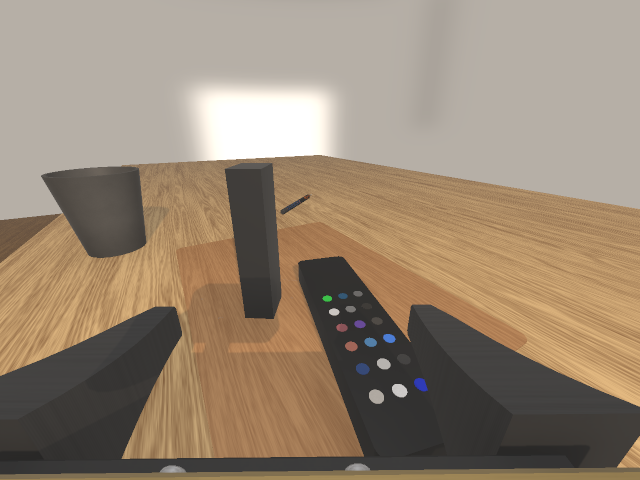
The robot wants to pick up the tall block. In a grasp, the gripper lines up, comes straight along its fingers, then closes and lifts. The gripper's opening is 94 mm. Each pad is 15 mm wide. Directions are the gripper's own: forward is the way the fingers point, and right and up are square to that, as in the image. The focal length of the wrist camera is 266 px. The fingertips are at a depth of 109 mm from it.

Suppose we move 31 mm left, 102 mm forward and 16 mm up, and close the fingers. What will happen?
It's held firmly, and lifts cleanly.

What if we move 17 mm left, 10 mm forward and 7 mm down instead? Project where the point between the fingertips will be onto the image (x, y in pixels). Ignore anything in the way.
(260, 318)

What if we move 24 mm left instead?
(234, 319)

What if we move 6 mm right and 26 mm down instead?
(310, 365)

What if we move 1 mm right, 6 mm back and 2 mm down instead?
(297, 334)

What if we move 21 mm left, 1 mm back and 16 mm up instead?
(237, 288)

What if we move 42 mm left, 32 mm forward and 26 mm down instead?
(226, 319)

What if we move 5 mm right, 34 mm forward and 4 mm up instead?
(309, 269)

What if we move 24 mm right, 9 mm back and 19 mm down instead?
(352, 371)
